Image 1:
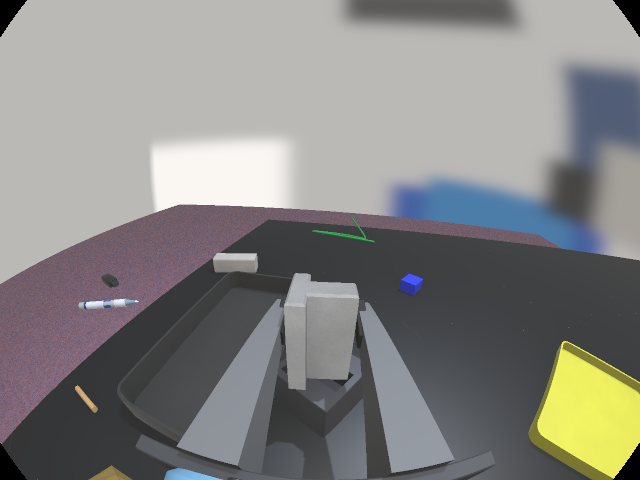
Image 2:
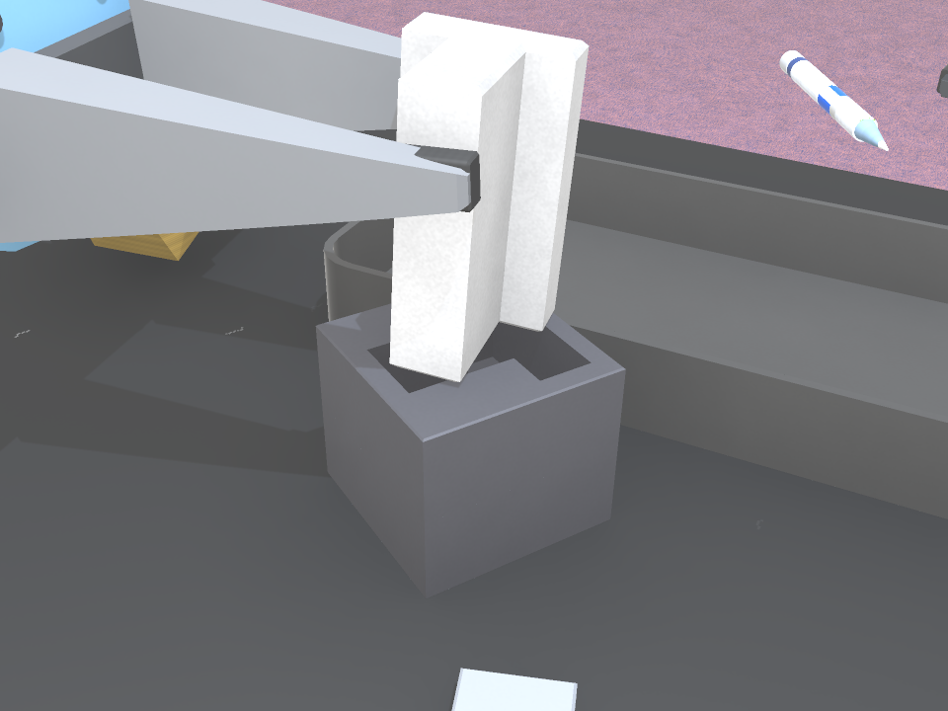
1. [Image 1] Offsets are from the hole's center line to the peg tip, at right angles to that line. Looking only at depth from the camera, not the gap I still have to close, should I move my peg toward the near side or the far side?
Toward the far side.
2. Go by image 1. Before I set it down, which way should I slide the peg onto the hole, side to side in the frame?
Right
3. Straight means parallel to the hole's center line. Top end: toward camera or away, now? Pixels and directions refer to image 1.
away
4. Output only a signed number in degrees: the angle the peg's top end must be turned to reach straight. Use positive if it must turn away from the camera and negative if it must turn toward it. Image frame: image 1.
-4
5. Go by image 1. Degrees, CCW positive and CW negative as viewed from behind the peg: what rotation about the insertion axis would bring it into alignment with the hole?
-39°
